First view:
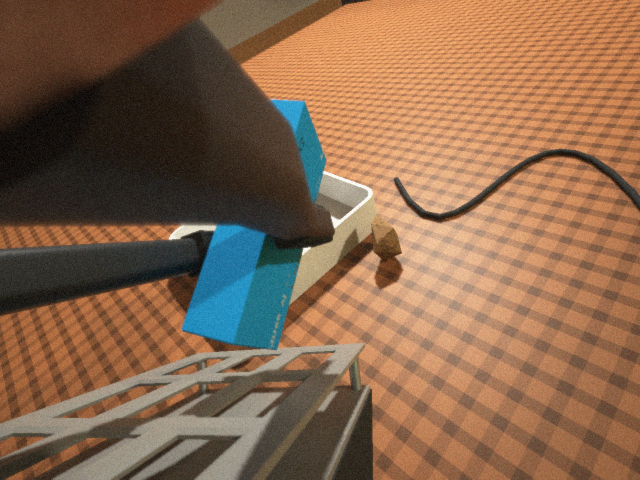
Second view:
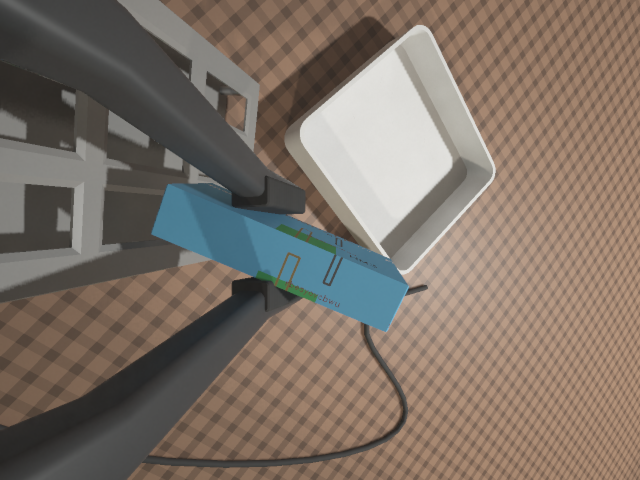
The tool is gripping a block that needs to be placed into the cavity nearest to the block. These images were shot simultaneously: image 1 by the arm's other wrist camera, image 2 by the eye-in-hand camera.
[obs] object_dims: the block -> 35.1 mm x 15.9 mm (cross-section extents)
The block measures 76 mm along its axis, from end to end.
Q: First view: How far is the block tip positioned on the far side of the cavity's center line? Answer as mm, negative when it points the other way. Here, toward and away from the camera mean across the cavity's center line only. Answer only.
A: 1.5

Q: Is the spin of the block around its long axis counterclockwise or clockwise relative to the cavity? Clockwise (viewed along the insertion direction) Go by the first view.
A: counterclockwise

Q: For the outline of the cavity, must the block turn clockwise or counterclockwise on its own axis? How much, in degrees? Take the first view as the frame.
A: 2° clockwise

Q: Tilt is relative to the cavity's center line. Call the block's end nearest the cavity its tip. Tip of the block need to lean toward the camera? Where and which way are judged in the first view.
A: No

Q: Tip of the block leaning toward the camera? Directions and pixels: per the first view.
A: Yes
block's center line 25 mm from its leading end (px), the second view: (252, 233)
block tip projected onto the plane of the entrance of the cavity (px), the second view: (146, 199)
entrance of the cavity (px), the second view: (149, 218)

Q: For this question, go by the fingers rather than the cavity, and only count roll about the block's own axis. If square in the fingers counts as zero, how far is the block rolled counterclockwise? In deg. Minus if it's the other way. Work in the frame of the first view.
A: 11

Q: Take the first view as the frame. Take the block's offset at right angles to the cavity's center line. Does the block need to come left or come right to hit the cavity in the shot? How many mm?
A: Right, 6.6 mm

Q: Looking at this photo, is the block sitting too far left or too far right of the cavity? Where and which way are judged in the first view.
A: It's sitting too far left.

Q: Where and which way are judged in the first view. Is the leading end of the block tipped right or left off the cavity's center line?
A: left
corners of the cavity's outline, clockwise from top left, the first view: (201, 414), (261, 376), (306, 374), (261, 414)
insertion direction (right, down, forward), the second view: [-0.96, -0.14, 0.25]
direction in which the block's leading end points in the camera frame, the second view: [-0.92, -0.39, -0.03]
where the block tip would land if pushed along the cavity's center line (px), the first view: (238, 394)
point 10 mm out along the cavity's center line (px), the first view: (258, 357)

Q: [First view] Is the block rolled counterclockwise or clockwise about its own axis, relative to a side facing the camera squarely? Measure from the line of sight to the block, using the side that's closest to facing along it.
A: clockwise
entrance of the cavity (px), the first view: (261, 391)
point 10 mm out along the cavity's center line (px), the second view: (173, 221)
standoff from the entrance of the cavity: 15.4 mm
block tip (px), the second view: (184, 204)
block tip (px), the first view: (234, 342)

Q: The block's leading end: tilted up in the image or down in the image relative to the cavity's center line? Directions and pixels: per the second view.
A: up
